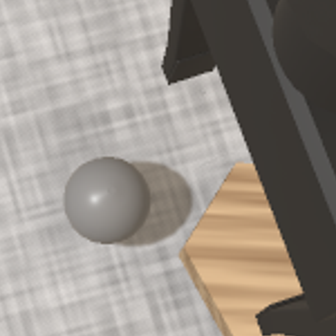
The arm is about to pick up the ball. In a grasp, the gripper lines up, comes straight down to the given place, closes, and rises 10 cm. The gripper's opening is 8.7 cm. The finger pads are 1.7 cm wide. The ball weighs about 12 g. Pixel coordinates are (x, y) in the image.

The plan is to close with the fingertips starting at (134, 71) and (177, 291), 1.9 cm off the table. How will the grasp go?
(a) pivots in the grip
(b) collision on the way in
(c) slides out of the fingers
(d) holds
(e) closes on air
c
